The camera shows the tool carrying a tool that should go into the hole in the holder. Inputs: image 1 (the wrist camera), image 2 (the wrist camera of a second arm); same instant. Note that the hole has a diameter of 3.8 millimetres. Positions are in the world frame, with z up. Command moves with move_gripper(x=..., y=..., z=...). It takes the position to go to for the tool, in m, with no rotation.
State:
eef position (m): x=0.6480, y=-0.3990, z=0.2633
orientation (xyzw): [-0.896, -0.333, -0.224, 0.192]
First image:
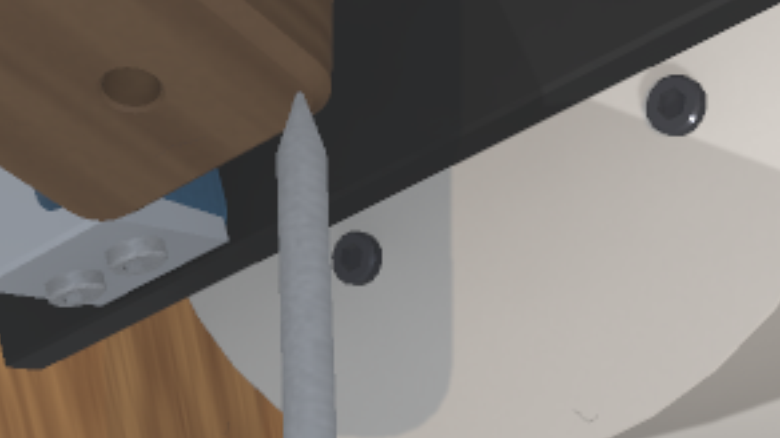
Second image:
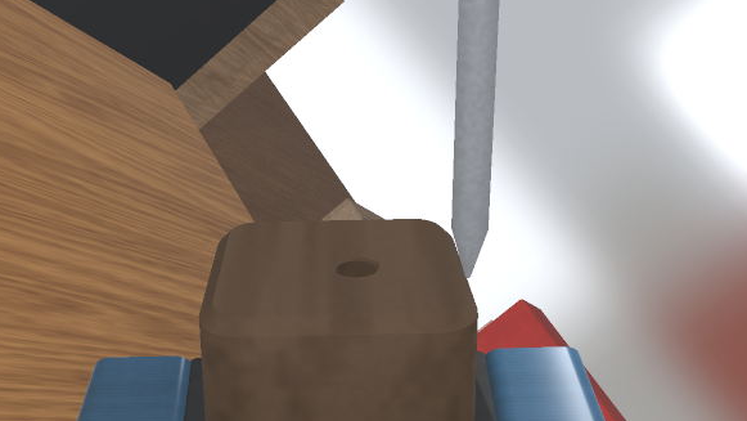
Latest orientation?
[-0.896, -0.333, -0.224, 0.192]
